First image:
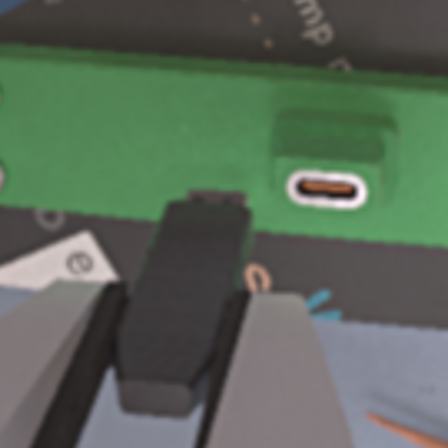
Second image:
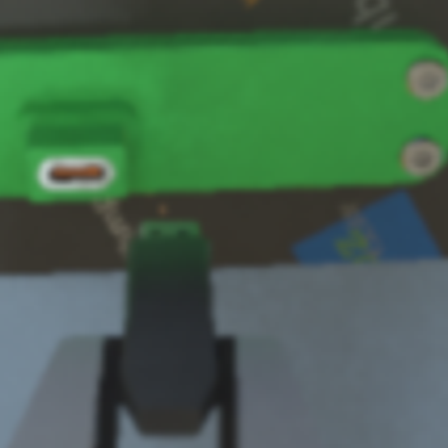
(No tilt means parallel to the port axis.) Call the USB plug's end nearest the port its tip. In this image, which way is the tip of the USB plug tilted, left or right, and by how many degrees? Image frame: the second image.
Right, 3 degrees

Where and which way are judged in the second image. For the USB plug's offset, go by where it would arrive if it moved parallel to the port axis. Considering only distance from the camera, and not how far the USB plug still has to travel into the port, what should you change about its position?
Move it closer to the camera

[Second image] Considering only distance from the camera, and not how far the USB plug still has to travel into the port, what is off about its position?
It is too far from the camera

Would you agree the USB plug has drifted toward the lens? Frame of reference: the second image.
No

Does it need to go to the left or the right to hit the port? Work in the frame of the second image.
left

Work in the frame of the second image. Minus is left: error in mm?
12.7 mm
